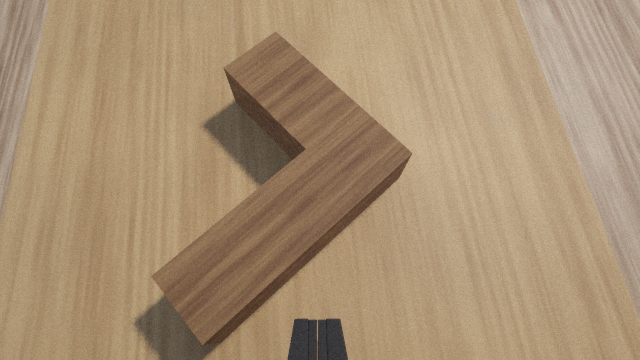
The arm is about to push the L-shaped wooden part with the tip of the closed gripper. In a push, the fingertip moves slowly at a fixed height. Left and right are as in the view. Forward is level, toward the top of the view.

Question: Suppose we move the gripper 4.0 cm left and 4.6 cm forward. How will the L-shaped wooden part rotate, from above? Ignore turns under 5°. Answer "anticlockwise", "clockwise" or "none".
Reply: clockwise
